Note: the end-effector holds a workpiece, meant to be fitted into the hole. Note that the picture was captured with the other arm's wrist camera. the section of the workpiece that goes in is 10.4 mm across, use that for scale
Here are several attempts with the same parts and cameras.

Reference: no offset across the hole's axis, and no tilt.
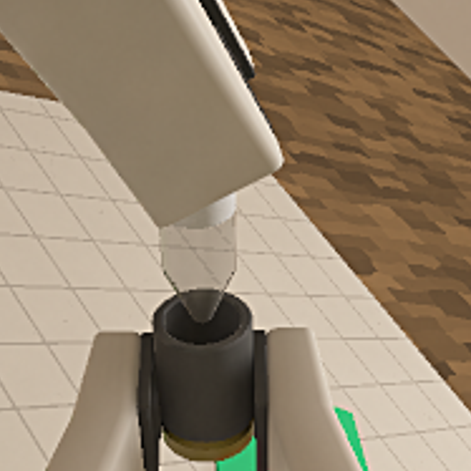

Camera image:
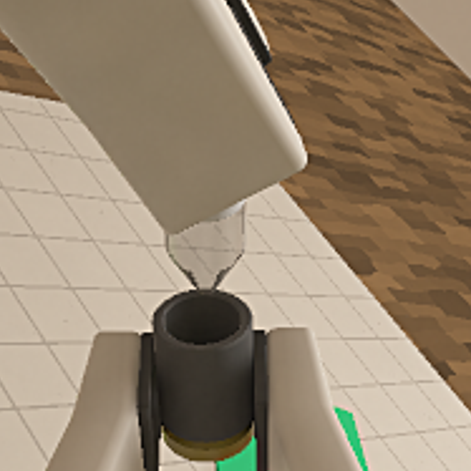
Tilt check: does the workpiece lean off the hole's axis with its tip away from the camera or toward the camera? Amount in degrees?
Away, 14 deg

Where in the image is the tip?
[206, 287]

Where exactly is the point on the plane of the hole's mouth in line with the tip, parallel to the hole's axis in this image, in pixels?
[208, 336]

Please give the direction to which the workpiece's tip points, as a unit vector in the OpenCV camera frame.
[-0.02, 0.55, 0.84]

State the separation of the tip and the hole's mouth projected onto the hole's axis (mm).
8.8 mm

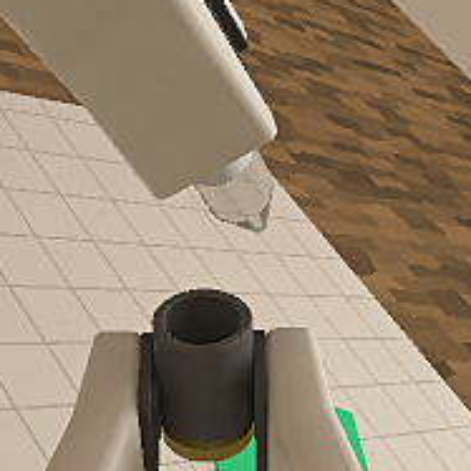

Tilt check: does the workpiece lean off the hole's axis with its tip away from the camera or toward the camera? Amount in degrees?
Away, 21 deg

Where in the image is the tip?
[259, 225]

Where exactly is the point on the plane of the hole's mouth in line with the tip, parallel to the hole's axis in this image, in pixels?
[259, 241]

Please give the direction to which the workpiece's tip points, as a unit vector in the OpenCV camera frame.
[0.31, 0.40, 0.86]

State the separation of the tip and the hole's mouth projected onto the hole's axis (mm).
2.9 mm

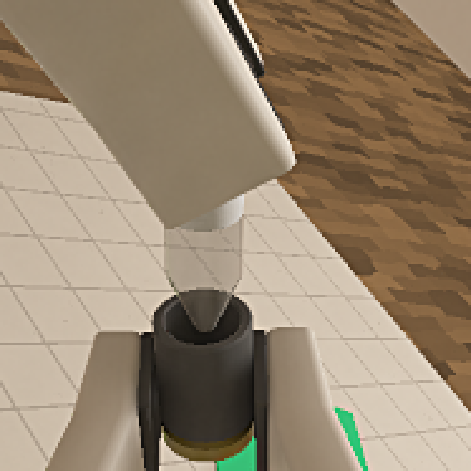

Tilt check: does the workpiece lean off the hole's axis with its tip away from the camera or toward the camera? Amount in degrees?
Toward, 2 deg

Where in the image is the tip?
[205, 326]

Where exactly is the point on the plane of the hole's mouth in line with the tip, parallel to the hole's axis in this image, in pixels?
[205, 337]

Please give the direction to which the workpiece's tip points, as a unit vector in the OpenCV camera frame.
[-0.01, 0.76, 0.65]

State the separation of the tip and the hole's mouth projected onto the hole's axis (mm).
2.0 mm

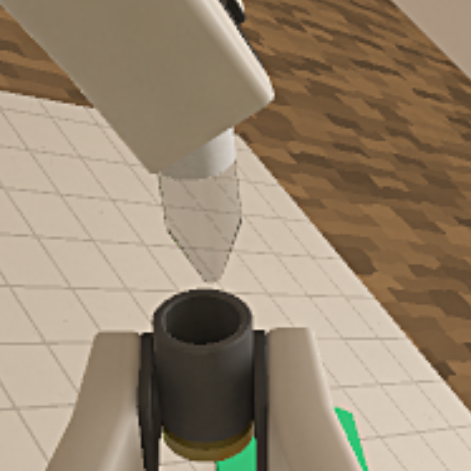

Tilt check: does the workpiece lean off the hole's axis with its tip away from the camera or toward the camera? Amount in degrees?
Toward, 1 deg

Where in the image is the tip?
[212, 277]

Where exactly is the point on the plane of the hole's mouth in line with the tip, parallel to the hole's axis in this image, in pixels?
[213, 316]

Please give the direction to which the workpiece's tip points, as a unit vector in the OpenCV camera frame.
[0.09, 0.74, 0.66]

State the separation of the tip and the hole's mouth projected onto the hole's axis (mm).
7.0 mm

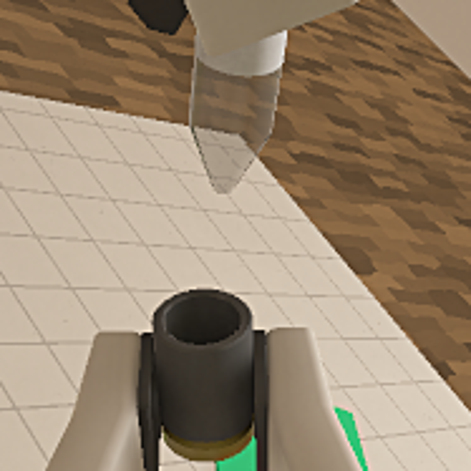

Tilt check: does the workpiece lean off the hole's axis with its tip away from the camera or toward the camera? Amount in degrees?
Away, 1 deg

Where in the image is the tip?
[222, 188]

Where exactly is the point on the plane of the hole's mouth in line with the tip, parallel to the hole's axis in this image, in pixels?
[227, 325]

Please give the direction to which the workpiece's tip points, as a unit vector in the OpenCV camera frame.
[-0.12, 0.72, 0.69]

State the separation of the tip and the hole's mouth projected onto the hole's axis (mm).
22.9 mm

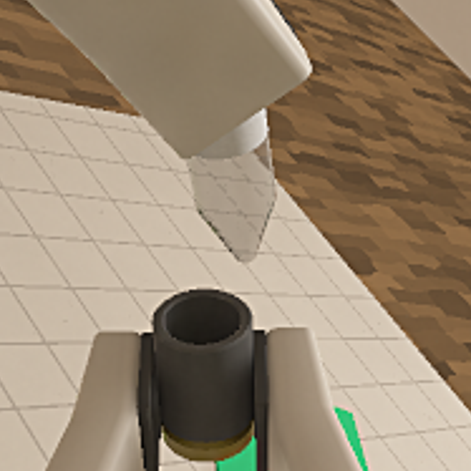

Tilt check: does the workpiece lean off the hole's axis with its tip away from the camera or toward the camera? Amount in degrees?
Away, 2 deg

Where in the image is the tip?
[245, 256]

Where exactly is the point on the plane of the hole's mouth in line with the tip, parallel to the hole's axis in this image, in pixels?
[247, 336]

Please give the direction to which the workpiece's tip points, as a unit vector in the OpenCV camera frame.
[0.13, 0.70, 0.71]

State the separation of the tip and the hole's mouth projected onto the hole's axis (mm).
13.8 mm

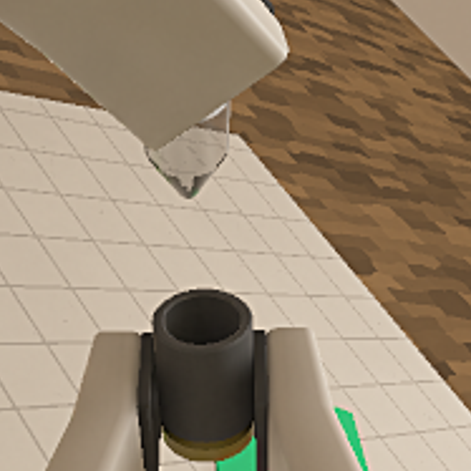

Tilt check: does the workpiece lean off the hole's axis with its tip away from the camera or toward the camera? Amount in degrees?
Away, 20 deg

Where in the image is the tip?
[188, 190]

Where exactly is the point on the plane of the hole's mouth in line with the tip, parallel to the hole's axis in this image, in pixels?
[196, 328]

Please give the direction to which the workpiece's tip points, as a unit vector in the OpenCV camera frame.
[-0.02, 0.46, 0.89]

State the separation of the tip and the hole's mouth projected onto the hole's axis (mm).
23.1 mm
